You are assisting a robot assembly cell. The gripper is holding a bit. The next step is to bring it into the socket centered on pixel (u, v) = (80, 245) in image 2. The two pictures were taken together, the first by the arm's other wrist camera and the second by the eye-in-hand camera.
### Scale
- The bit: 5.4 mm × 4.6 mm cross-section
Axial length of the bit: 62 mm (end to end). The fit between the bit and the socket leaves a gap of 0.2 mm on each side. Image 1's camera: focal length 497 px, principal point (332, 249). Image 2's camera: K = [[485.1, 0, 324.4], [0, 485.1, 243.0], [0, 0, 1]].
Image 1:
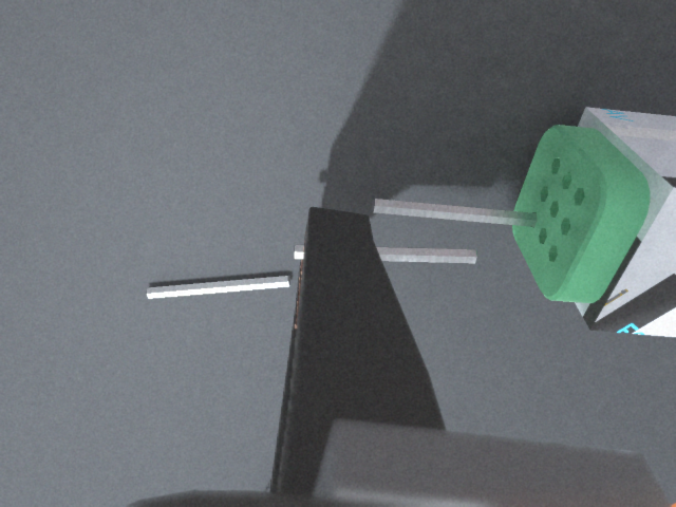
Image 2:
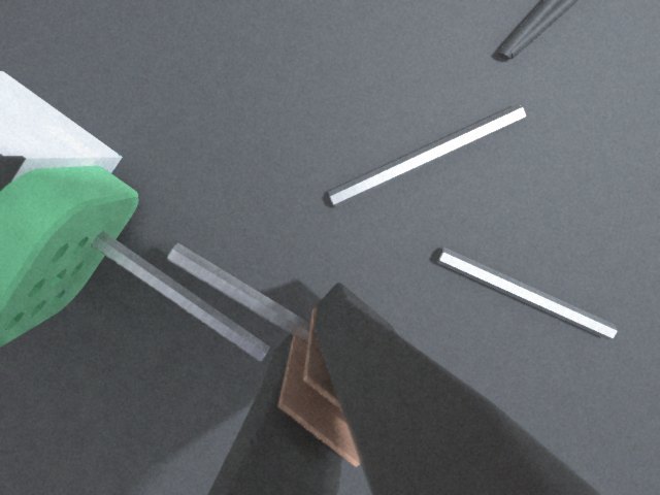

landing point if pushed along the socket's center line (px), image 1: (528, 260)
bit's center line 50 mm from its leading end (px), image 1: (328, 252)
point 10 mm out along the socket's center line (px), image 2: (114, 268)
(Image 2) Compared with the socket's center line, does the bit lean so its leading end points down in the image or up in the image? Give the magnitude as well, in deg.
down, 3.8°
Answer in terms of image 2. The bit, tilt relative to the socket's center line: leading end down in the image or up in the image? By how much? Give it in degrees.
down, 3.8°
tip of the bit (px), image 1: (475, 256)
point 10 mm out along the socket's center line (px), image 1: (512, 233)
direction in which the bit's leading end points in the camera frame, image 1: [1.00, 0.03, 0.01]
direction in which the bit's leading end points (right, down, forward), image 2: [-0.84, -0.53, -0.10]
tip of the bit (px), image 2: (171, 250)
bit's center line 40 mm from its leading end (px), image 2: (304, 331)
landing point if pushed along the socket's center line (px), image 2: (109, 206)
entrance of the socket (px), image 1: (542, 235)
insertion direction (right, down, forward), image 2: [-0.80, -0.59, -0.11]
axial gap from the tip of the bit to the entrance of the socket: 18.7 mm
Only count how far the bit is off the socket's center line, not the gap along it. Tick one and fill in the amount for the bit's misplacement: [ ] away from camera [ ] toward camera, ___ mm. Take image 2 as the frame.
Toward camera, 2.7 mm
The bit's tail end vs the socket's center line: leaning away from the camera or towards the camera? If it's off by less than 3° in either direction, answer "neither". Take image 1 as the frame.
neither
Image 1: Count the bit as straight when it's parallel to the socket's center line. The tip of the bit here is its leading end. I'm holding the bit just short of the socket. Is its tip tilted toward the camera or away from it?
Toward the camera.
